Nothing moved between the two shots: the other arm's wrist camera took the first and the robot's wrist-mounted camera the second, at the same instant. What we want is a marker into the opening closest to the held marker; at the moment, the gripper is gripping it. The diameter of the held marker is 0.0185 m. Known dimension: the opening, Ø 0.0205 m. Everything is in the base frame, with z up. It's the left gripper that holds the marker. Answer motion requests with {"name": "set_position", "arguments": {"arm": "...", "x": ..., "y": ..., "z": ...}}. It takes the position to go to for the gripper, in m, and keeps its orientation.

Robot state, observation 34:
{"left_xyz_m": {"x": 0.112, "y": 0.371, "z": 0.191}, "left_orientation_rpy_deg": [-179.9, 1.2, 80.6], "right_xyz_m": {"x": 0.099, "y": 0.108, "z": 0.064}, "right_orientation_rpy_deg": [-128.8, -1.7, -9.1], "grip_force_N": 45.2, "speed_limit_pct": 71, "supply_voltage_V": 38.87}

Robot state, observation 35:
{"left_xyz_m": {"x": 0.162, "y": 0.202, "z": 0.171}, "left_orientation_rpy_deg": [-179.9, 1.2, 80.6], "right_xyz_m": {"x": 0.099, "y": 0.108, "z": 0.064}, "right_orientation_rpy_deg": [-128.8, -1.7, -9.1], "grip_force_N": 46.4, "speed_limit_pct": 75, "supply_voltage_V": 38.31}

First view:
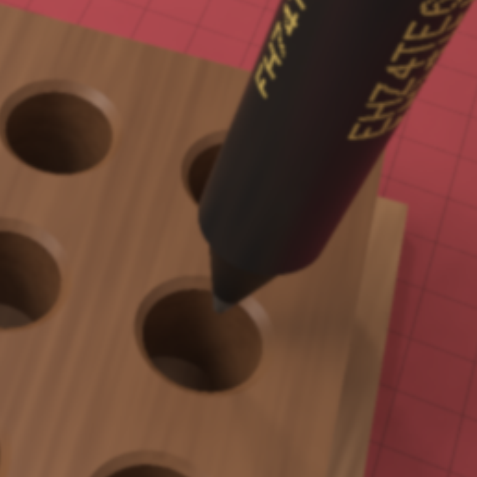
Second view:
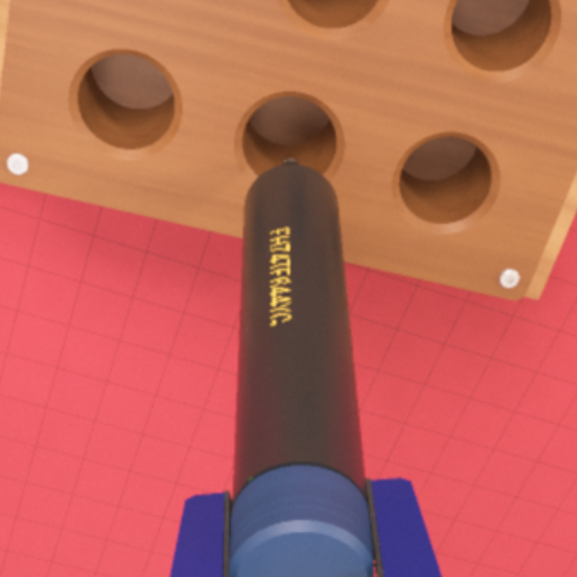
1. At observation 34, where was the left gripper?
{"x": 0.112, "y": 0.371, "z": 0.191}
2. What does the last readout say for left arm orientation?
[-179.9, 1.2, 80.6]
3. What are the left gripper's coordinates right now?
{"x": 0.162, "y": 0.202, "z": 0.171}
